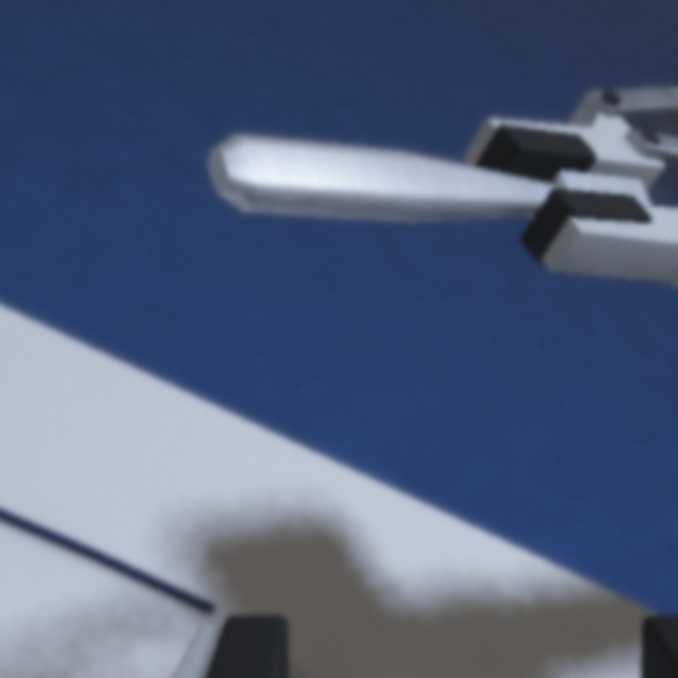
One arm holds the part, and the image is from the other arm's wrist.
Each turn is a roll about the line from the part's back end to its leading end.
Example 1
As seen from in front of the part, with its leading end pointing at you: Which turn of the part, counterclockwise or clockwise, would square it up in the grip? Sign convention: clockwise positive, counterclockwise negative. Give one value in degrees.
-18.8
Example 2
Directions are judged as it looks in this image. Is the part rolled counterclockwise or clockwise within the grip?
Clockwise
